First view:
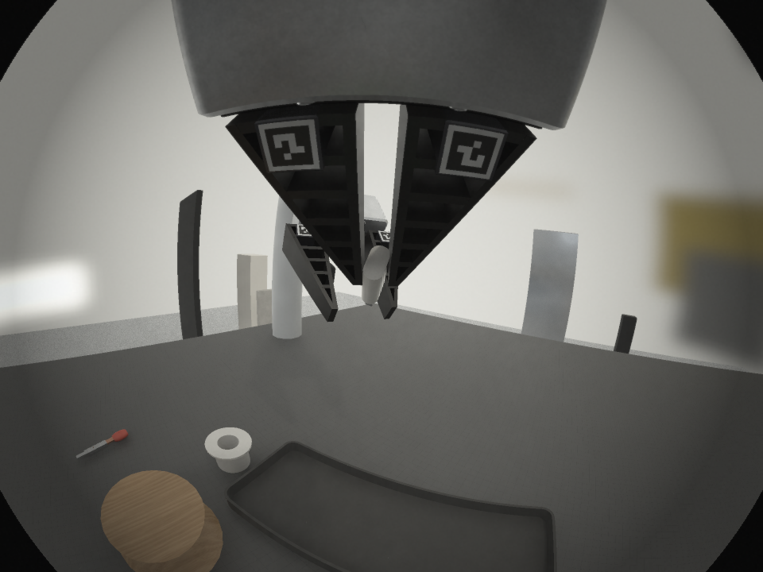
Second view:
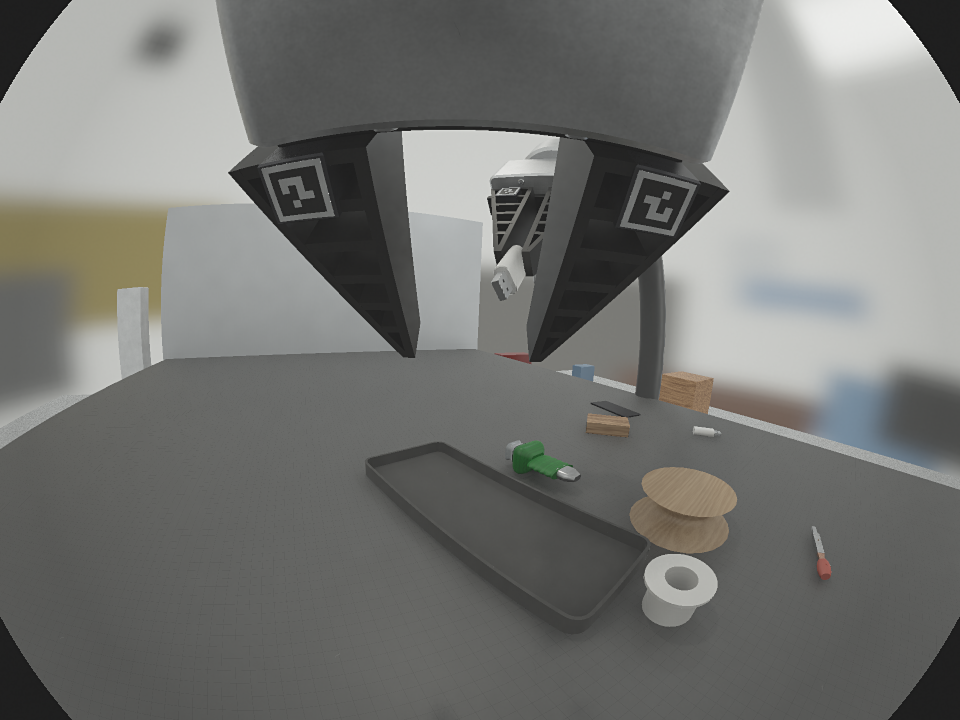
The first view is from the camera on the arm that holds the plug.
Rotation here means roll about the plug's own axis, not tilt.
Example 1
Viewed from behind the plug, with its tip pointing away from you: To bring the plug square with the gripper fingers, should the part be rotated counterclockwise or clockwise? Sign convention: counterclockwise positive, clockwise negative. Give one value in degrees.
17.8

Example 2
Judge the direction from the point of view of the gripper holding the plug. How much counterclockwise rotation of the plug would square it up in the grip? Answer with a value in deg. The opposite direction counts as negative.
17.8

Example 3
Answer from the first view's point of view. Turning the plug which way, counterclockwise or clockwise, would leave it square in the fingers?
Counterclockwise
